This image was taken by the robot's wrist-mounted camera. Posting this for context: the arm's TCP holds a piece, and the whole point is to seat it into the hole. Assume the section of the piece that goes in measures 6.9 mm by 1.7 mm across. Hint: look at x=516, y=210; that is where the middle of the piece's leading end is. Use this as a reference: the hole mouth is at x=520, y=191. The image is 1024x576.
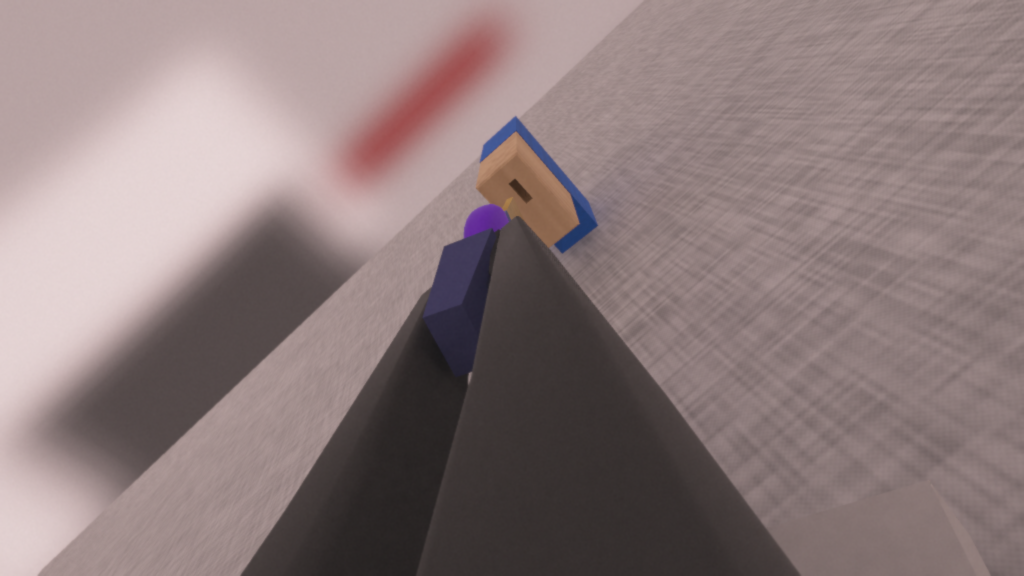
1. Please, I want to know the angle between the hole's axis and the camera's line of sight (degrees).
16

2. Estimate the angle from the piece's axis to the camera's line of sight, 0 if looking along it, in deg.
20

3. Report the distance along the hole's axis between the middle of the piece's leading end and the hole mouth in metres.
0.0246 m

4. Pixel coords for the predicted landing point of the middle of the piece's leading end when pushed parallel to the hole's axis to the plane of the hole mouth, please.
x=515, y=183

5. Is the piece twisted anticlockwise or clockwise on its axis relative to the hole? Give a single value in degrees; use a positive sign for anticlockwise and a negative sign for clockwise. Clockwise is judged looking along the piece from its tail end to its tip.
-17

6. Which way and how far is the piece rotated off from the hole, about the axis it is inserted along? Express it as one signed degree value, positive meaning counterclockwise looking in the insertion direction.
-17°

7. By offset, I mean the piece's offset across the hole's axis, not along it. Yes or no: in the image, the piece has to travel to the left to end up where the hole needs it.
No

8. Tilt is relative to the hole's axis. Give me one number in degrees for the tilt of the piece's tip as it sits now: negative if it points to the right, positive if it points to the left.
-8°

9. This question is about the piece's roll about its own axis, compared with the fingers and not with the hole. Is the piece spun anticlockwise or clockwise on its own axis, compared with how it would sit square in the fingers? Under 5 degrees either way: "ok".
Clockwise

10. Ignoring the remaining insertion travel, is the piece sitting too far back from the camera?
No.

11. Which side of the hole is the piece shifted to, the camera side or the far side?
The camera side, 2.4 mm.

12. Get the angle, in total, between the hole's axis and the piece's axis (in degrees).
8
